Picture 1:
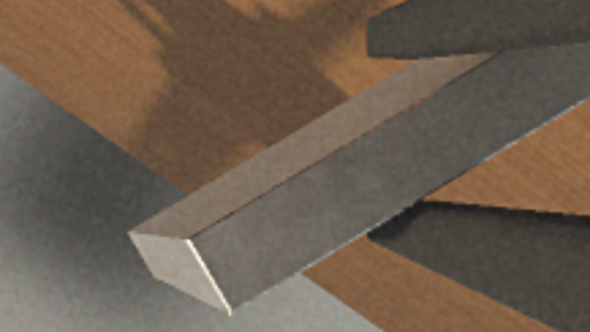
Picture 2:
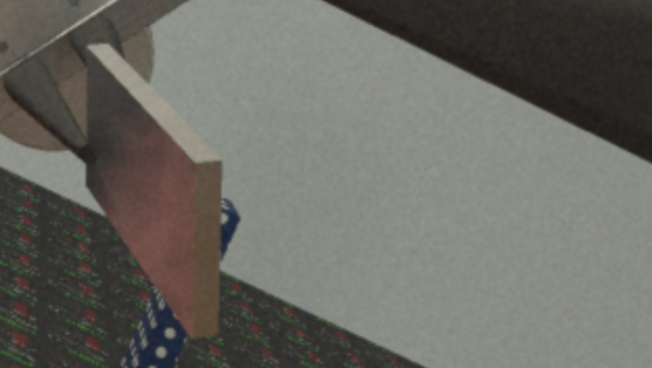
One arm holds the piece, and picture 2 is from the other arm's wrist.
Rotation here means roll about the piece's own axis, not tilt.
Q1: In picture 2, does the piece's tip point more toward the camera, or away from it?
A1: toward

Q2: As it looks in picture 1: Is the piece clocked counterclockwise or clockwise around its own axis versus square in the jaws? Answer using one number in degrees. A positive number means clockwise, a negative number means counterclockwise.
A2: -31
